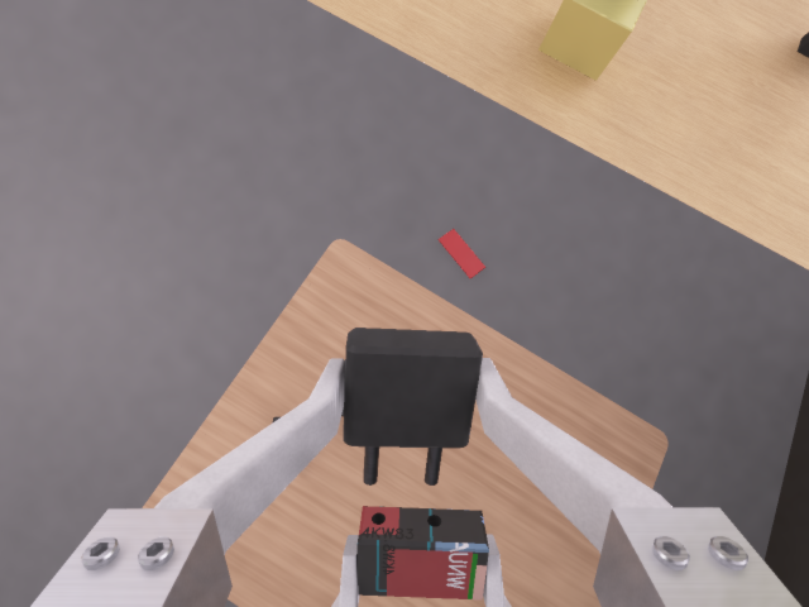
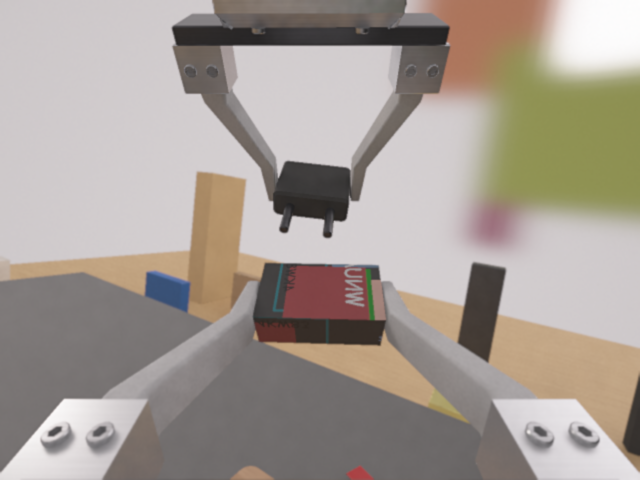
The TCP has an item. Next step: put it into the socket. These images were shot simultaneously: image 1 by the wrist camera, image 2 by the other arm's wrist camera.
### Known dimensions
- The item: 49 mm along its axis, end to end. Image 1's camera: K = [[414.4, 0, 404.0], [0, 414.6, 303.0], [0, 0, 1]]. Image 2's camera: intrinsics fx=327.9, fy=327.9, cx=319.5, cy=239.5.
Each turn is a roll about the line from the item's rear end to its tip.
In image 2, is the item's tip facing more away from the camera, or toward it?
toward

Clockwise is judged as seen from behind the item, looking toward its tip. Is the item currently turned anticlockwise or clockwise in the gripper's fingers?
anticlockwise

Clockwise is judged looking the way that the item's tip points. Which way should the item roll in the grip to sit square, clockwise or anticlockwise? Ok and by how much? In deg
4.4° clockwise

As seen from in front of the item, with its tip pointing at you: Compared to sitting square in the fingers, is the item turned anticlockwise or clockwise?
clockwise

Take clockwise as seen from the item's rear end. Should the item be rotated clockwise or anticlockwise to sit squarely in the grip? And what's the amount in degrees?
4.4° clockwise
